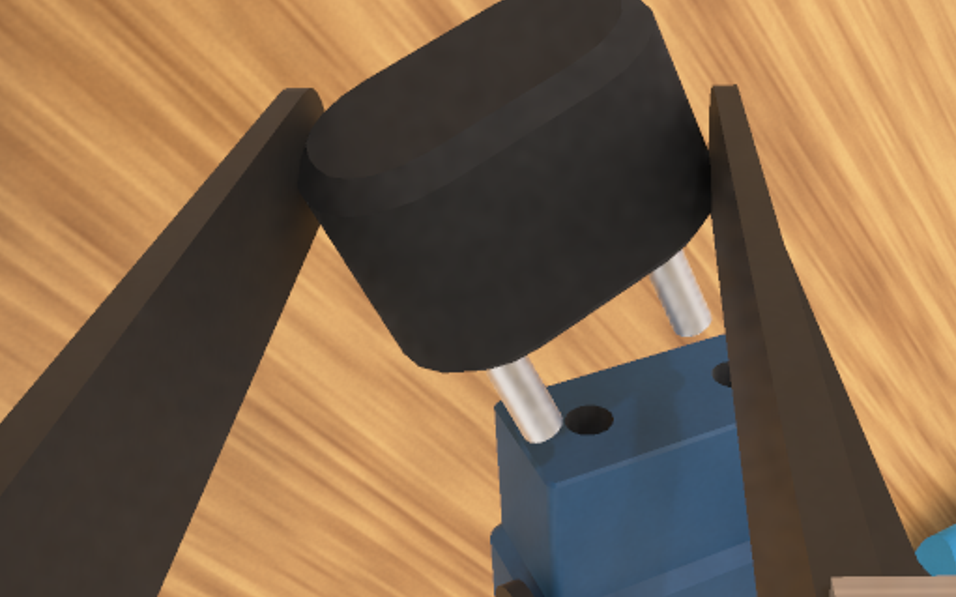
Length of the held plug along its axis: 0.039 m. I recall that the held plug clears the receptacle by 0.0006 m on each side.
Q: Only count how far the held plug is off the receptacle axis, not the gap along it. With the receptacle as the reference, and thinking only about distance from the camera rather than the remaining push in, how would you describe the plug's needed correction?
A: Further from the camera

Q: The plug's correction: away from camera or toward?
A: Away from the camera.

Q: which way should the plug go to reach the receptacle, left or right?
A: right

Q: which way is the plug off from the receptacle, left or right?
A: left

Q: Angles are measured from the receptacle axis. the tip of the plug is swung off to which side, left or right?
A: right

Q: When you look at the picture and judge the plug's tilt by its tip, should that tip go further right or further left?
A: The tip should go further left.

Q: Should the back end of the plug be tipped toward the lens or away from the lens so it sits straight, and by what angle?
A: Away from the lens, 10°

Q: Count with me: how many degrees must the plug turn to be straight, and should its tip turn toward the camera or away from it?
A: 10 degrees, toward the camera.

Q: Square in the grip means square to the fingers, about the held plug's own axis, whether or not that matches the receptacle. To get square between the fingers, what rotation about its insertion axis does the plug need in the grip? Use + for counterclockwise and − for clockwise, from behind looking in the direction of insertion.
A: -29°

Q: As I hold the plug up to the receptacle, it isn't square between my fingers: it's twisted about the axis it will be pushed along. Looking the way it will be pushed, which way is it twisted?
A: Counterclockwise
